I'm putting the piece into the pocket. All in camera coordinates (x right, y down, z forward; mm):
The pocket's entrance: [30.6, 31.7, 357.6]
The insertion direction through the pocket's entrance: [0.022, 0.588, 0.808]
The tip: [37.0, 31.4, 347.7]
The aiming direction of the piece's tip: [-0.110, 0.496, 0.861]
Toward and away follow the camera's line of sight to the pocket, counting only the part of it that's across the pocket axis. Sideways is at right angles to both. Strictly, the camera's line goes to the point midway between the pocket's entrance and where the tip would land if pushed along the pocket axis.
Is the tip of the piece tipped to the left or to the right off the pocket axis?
left
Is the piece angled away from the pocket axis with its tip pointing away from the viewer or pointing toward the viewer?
away
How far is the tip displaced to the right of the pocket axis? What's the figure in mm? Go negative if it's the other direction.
7.3
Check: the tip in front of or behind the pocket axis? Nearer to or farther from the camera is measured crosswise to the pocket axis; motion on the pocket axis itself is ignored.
in front
